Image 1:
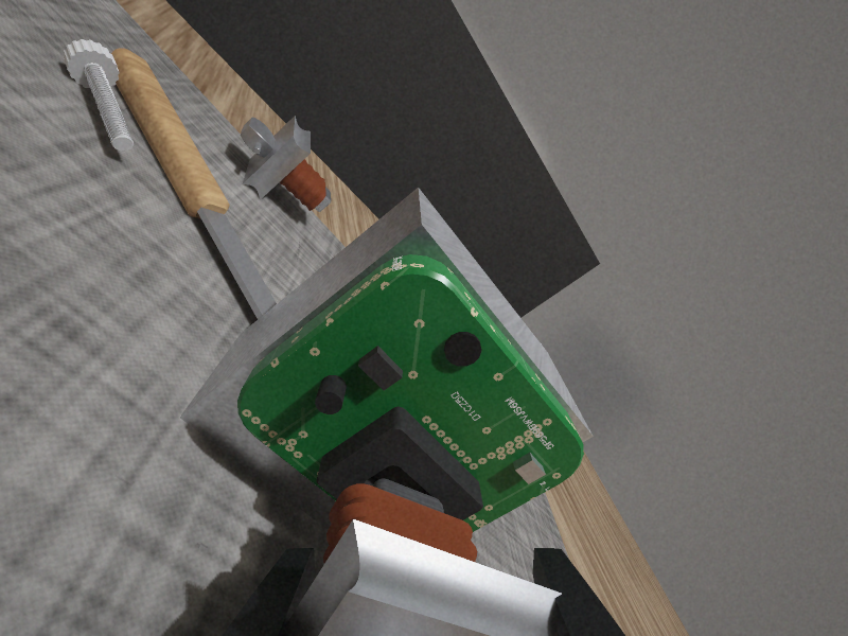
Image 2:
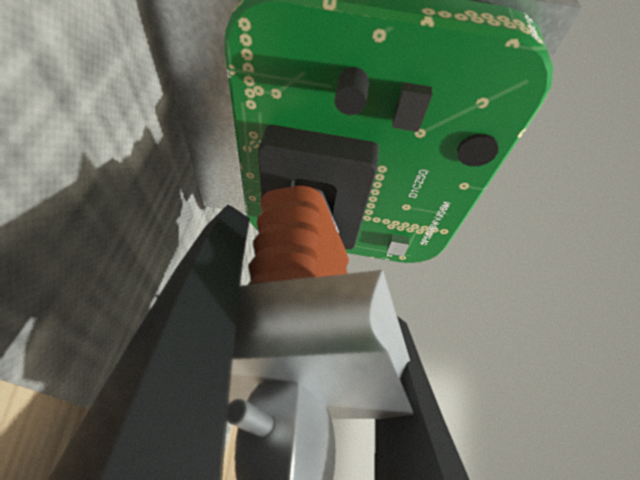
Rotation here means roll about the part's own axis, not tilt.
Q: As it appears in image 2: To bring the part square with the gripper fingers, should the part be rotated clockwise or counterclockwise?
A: Counterclockwise
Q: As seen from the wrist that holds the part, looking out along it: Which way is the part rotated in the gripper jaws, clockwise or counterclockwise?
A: Clockwise
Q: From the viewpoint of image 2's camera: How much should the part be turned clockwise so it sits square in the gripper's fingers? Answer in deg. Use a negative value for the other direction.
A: -30
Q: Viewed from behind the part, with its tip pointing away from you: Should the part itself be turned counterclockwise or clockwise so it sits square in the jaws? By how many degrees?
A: Counterclockwise, 30 deg
